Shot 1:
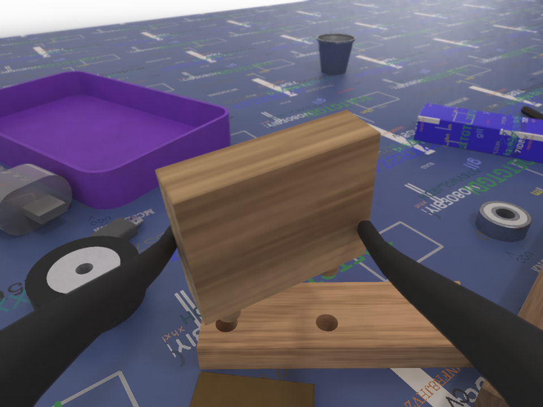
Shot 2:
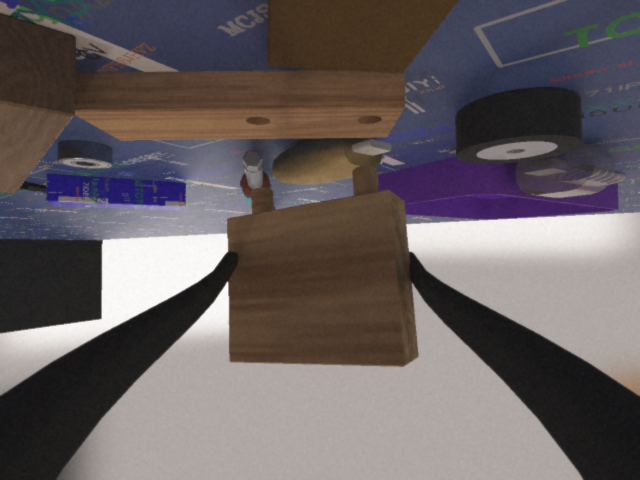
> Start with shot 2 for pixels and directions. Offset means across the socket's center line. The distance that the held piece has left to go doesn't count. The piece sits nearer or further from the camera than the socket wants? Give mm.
Nearer, 4.5 mm.

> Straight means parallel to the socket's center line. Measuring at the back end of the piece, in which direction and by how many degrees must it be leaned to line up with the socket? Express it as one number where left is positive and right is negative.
+2°

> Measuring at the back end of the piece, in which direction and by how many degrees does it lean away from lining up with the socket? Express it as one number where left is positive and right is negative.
-2°

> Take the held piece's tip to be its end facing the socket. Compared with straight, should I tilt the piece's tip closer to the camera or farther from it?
Closer to the camera.

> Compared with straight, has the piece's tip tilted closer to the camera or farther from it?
Farther from the camera.

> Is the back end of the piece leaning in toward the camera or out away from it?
toward

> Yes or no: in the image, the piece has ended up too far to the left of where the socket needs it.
Yes

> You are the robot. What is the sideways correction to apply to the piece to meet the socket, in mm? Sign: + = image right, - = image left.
+1.4 mm
